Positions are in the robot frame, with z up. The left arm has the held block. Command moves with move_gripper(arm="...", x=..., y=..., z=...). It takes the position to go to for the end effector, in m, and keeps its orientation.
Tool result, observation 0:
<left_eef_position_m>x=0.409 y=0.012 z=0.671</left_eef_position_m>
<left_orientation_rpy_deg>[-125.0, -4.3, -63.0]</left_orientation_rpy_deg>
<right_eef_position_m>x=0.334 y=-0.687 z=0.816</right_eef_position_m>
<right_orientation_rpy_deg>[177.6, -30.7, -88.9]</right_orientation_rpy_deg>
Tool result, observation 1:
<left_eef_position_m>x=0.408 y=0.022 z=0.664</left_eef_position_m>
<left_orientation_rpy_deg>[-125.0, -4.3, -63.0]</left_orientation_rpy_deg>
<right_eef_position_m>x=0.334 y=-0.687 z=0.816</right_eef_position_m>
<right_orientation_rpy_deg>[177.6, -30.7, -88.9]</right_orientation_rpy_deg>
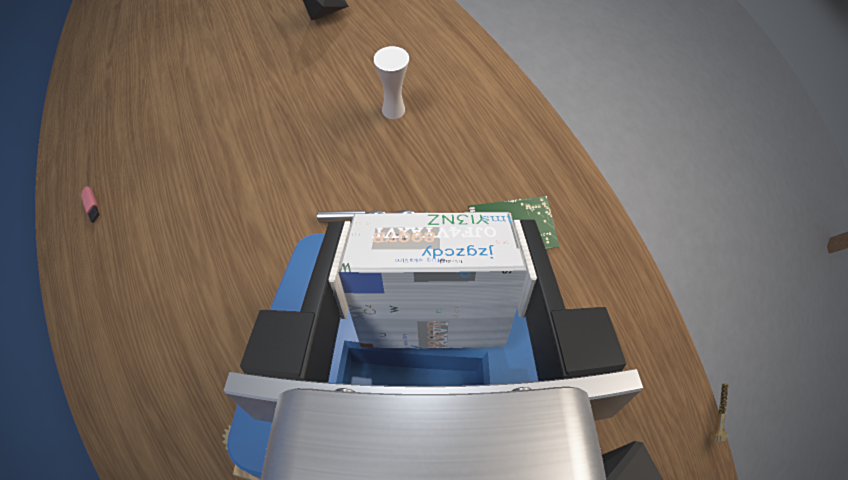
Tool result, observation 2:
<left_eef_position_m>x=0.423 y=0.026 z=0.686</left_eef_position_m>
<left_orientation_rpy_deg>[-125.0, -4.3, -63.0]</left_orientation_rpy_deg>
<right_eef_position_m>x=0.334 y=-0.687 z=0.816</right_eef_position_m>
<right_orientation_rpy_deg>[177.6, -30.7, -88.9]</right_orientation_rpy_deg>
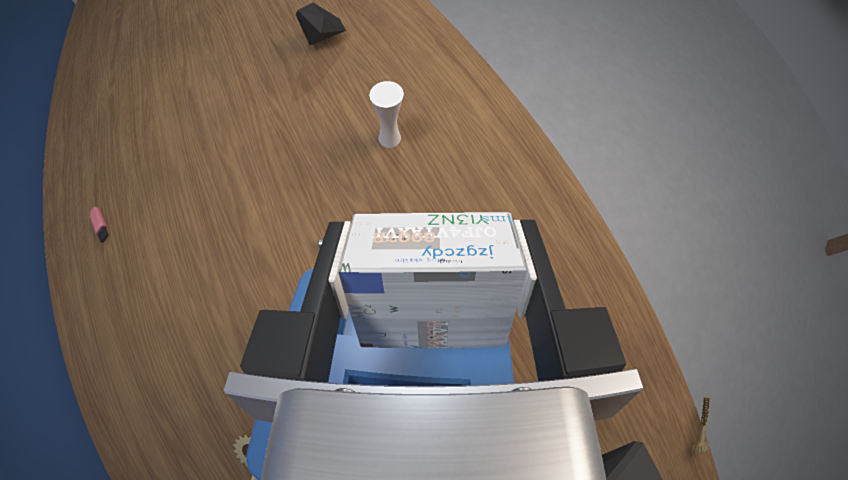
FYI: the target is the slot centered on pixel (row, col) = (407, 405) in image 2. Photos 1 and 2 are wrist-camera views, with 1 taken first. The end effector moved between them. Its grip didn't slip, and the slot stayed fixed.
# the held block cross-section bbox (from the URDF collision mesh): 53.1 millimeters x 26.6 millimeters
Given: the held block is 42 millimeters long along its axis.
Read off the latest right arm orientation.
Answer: [177.6, -30.7, -88.9]
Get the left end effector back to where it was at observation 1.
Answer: move_gripper(arm="left", x=0.408, y=0.022, z=0.664)
